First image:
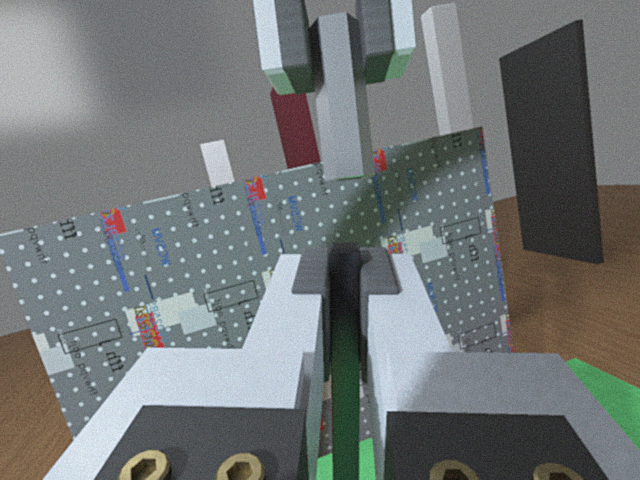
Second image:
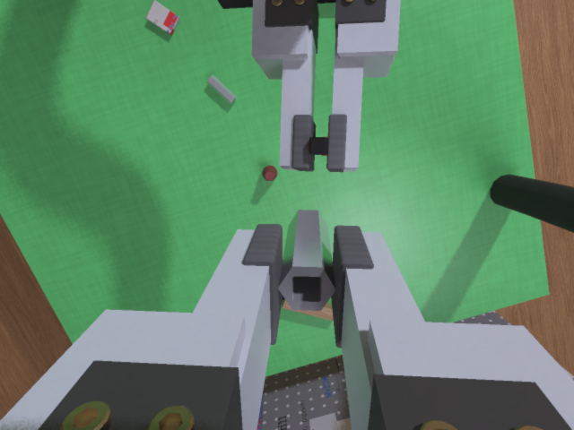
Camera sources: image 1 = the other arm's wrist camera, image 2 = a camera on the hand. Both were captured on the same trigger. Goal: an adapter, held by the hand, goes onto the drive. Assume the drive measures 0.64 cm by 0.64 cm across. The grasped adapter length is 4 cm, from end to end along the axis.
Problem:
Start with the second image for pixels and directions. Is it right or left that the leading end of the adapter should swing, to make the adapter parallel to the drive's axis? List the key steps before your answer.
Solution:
Leading end at (308, 225)
30 mm back along its center line: (307, 268)
If it were straight, that would be at (295, 252)
The difference has a component of 11.9 px right
At about 3.85 px/mm, that's 11.9 / 3.85 = 3.1 mm
Its tail end leans asin(3.1 / 30) = 6° that way, so its leading end points left
Final answer: Right
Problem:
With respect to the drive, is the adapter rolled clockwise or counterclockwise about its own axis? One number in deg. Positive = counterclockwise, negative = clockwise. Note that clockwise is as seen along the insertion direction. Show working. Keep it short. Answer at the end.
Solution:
Across its leading end, its midline runs from (289, 225) to (326, 226)
Matched to the drive, that would run from (289, 225) to (326, 226)
So it's rolled about 0°
Final answer: 0
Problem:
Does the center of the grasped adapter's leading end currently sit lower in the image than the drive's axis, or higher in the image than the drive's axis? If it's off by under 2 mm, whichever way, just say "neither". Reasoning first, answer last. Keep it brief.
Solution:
Leading end at (308, 225), drive at (317, 145)
Gap along the axis ≈ 11.4 mm
Pushed straight on, it lands at (311, 218)
Its miss has a component of 73.0 px toward the bottom of the picture
Scale that way ≈ 2.71 px/mm
Offset = 73.0 / 2.71 = 26.9 mm
Final answer: Lower
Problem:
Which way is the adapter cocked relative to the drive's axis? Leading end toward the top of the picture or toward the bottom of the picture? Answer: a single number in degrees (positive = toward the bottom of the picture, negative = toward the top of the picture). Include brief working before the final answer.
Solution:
Leading end at (308, 225)
30 mm back along its center line: (307, 268)
If it were straight, that would be at (295, 252)
The difference has a component of 16.3 px toward the bottom of the picture
At about 3.68 px/mm, that's 16.3 / 3.68 = 4.4 mm
Its tail end leans asin(4.4 / 30) = 8° that way, so its leading end points toward the top of the picture
Final answer: -8
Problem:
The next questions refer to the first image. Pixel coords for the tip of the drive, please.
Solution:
(344, 245)
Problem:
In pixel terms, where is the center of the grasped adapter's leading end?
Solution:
(350, 178)
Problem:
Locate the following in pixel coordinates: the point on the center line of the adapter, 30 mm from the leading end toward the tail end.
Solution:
(337, 63)
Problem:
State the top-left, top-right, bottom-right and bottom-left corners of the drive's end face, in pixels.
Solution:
(332, 242), (357, 242), (357, 248), (331, 248)
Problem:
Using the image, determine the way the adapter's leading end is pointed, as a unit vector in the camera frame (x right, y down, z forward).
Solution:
[0.12, 0.99, 0.09]
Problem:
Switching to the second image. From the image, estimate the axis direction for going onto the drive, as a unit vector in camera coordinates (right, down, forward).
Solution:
[0.17, -0.20, 0.97]
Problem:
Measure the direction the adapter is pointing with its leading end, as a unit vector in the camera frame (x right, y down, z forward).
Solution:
[0.07, -0.34, 0.94]
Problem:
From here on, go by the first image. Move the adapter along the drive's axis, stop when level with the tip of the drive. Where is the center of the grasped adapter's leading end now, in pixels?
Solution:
(350, 220)
